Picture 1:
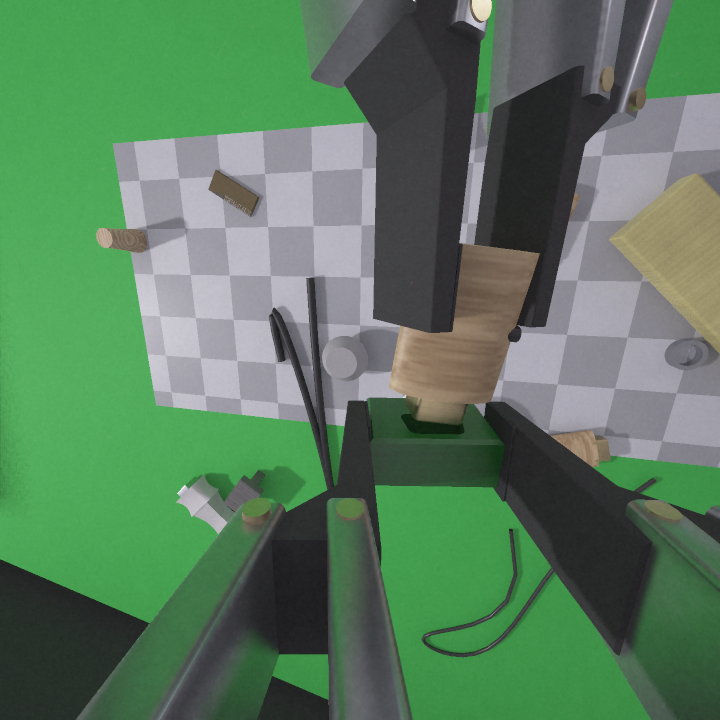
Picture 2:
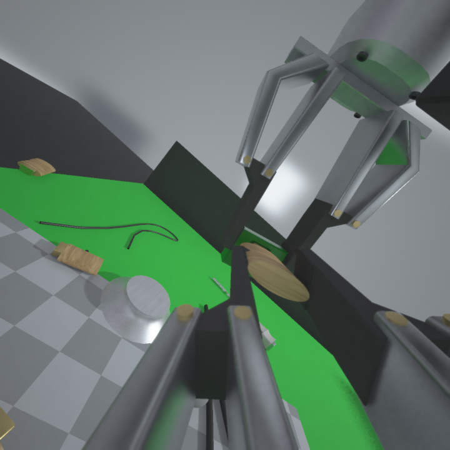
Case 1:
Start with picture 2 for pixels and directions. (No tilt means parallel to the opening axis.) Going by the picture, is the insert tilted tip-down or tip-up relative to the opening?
tip-down
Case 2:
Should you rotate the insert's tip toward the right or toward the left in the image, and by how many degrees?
Toward the left, 4°
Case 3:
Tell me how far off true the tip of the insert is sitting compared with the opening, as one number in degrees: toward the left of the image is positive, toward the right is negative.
-4°
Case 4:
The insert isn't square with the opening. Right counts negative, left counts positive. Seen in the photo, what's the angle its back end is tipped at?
4°
